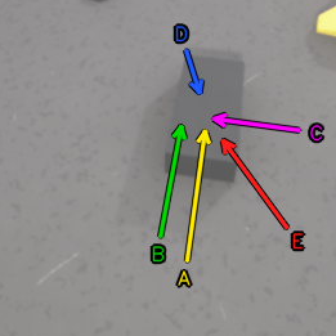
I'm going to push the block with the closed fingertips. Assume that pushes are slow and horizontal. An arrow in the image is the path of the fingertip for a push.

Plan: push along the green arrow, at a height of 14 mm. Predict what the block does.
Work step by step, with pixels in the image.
The push goes from [160, 236] to [181, 126].
In the image, it goes mostly up.
The center of mass is at [207, 113].
The push's line passes left of the center of mass.
Pushing up, left of the center of mass, turns it clockwise.
Answer: It slides, and turns clockwise by about 15° (seen from above).
